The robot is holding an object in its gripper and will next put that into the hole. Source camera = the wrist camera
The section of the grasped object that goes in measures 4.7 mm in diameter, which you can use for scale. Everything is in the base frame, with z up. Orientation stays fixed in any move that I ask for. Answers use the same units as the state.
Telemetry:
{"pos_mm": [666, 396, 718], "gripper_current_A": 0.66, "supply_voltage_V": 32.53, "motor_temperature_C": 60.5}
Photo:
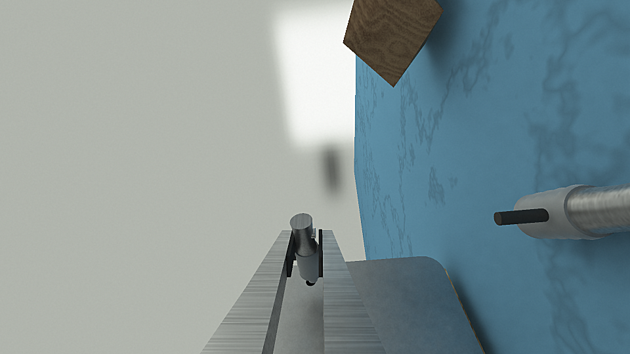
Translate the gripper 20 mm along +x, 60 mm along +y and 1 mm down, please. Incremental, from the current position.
[20, 60, -1]
